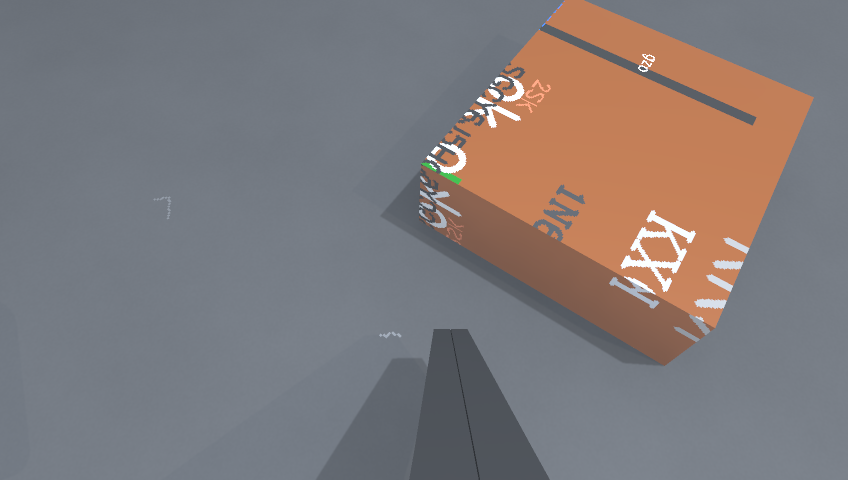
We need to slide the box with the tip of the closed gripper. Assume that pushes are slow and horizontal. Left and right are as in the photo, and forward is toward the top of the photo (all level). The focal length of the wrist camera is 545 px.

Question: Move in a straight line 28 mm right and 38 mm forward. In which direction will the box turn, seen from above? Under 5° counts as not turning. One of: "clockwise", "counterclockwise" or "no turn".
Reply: no turn
